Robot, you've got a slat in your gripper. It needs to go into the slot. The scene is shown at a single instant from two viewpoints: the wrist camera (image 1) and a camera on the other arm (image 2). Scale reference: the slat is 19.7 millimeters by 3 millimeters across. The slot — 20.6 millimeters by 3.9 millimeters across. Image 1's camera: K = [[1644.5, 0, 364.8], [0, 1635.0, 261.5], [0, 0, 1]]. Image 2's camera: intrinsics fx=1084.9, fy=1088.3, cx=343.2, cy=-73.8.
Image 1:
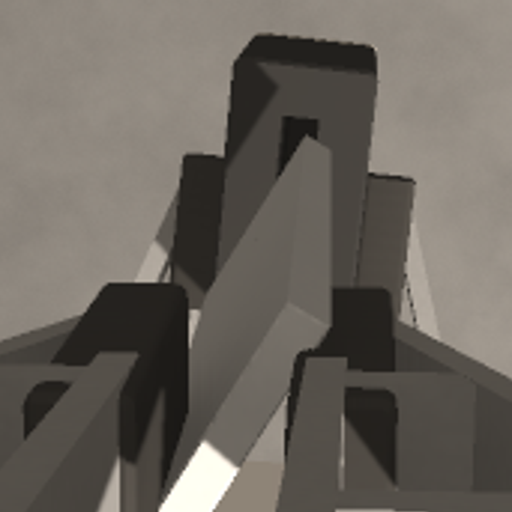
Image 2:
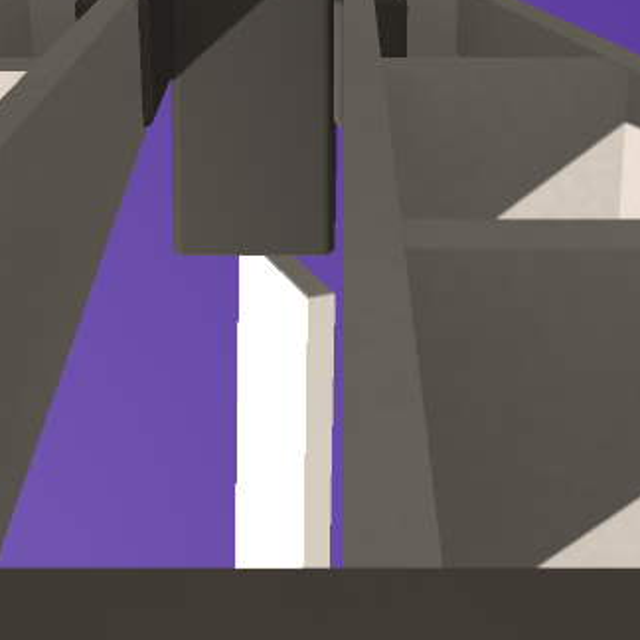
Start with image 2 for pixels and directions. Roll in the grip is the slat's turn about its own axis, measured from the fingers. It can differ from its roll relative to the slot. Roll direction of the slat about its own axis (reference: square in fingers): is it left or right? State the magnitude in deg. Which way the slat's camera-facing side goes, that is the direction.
right, 30.9 degrees
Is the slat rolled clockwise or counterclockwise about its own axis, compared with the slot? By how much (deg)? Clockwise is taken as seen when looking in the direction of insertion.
clockwise, 25.5 degrees
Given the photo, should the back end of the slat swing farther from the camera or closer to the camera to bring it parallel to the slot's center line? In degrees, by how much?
closer, 0.2 degrees
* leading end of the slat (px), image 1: [268, 223]
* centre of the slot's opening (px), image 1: [290, 212]
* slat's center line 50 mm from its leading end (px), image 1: [242, 357]
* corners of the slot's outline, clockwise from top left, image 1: [282, 115], [319, 119], [298, 307], [262, 303]
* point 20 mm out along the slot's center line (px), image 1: [281, 252]
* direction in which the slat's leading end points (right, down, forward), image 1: [-0.02, -0.22, 0.98]
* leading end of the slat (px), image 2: [283, 259]
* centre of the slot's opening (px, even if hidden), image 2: [265, 200]
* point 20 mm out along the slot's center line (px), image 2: [266, 379]
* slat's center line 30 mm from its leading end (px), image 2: [279, 522]
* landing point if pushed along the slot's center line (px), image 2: [283, 200]
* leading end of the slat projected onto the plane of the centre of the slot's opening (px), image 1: [271, 211]
